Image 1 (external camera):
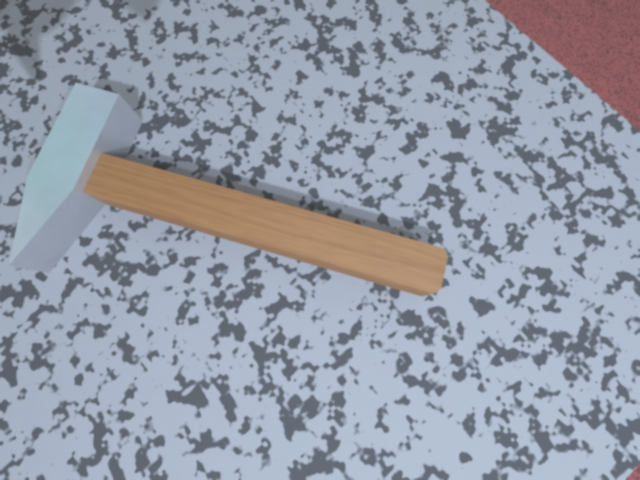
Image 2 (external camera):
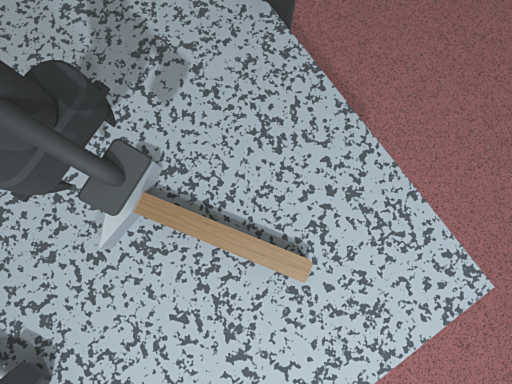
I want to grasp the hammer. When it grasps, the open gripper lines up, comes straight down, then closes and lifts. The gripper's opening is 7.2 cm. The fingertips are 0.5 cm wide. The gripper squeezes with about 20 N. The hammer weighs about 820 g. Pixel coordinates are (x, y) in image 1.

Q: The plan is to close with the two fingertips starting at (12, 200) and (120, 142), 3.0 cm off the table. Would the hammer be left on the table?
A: Yes
